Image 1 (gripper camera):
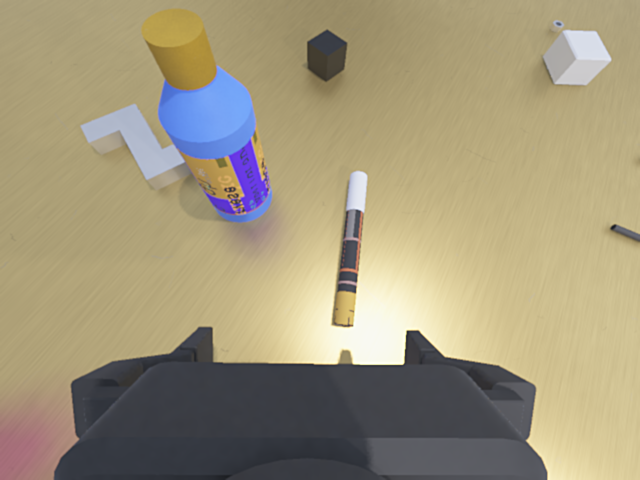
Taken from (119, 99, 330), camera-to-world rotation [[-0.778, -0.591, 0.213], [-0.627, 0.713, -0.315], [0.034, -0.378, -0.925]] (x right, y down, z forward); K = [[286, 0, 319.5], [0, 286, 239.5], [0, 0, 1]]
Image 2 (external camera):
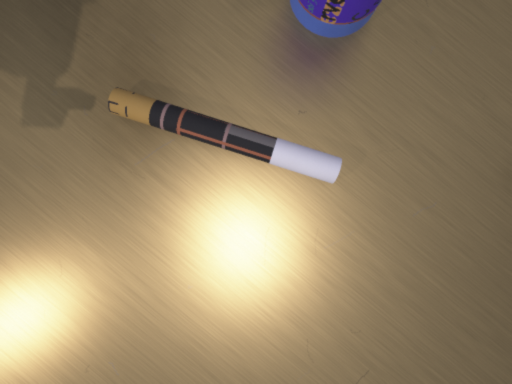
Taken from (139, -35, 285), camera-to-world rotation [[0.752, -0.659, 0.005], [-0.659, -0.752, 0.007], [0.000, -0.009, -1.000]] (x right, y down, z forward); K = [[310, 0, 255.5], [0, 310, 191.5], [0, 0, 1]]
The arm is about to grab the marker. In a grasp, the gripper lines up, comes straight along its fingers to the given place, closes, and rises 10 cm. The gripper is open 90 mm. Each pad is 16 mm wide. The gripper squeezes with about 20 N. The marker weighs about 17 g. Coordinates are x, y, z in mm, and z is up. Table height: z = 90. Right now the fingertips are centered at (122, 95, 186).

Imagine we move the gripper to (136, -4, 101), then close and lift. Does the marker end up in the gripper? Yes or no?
Yes

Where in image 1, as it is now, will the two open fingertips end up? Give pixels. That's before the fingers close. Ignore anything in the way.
(318, 243) and (422, 245)

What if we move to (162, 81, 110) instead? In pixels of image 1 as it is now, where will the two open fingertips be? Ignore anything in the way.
(221, 298) and (339, 300)

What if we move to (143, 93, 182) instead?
(188, 314) and (368, 317)

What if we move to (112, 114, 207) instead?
(174, 404) and (415, 406)

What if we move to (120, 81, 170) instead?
(244, 327) and (412, 330)

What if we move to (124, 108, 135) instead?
(220, 364) and (365, 365)

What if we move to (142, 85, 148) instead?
(221, 313) and (366, 315)

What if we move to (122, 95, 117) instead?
(244, 348) and (374, 350)

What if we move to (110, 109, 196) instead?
(201, 392) and (418, 394)
